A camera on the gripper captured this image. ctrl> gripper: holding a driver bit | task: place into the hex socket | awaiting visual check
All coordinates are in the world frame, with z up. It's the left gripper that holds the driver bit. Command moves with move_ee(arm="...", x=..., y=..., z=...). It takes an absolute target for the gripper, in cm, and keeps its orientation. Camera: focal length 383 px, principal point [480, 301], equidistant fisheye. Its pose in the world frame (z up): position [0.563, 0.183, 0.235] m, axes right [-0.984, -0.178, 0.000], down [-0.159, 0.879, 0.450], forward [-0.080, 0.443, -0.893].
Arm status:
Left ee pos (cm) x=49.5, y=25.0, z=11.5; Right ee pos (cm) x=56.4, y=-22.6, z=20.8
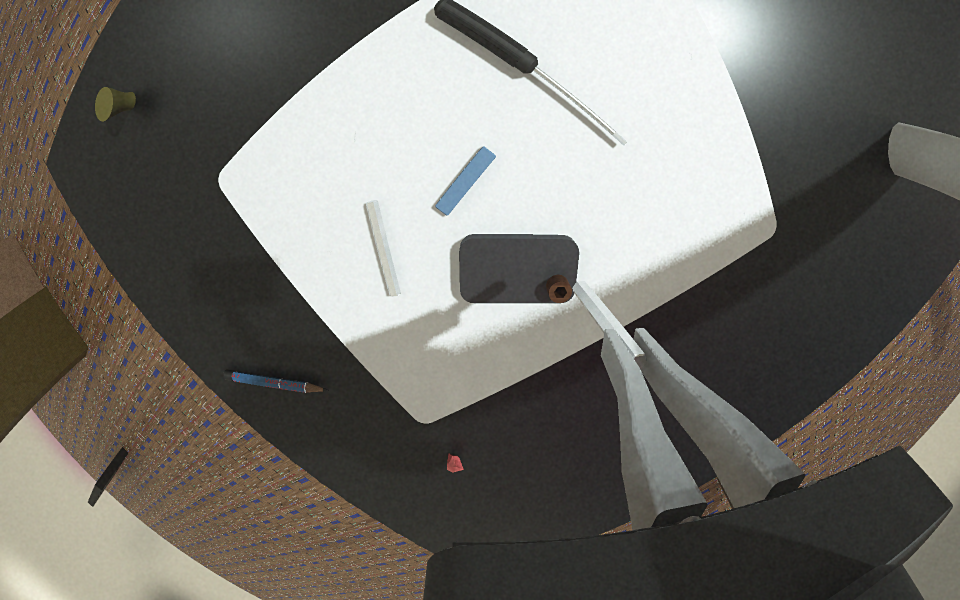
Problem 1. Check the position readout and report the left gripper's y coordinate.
25.0

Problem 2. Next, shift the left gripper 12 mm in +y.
move_ee(arm="left", x=49.5, y=26.2, z=11.5)
